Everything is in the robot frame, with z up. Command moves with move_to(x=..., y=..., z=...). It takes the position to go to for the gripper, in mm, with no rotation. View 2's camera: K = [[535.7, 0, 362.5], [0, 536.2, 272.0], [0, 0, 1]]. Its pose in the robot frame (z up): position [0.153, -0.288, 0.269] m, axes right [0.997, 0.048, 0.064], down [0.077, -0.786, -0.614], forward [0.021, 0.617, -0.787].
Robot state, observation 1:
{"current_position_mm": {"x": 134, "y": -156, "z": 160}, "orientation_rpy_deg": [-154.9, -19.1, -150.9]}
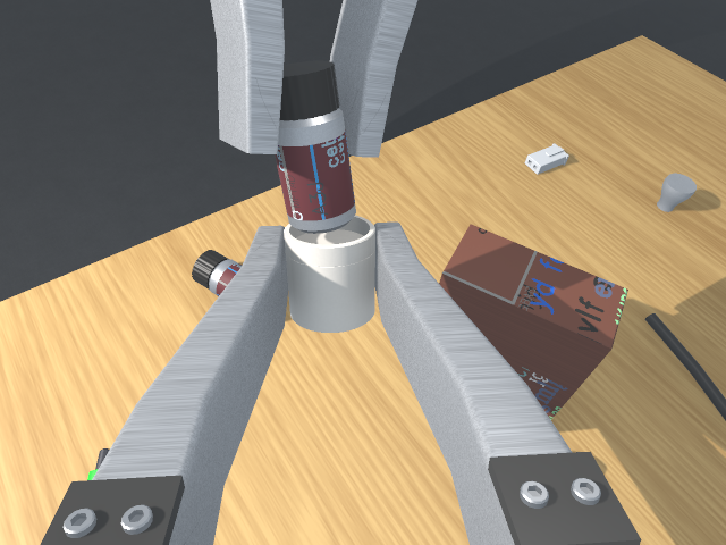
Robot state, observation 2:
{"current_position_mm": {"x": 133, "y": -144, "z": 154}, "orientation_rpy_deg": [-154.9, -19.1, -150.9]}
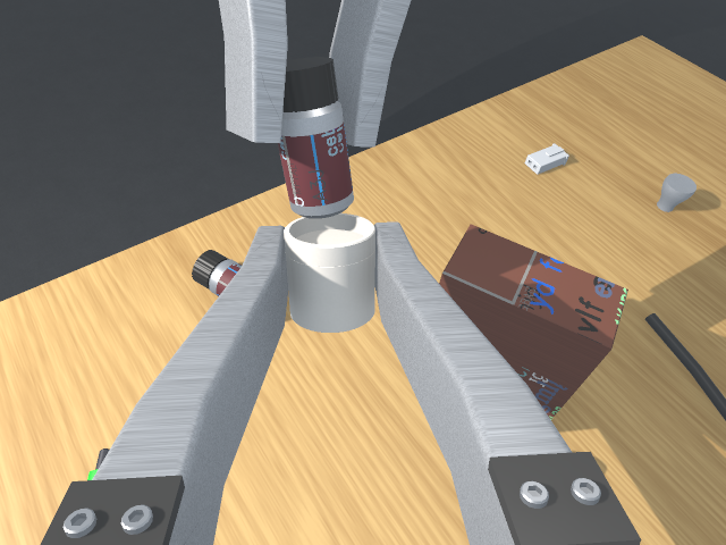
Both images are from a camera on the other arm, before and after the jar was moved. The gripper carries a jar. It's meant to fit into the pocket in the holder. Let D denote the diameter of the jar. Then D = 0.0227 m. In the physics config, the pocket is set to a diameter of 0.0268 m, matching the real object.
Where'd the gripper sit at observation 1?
{"x": 134, "y": -156, "z": 160}
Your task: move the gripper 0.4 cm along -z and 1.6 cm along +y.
move_to(x=133, y=-128, z=150)
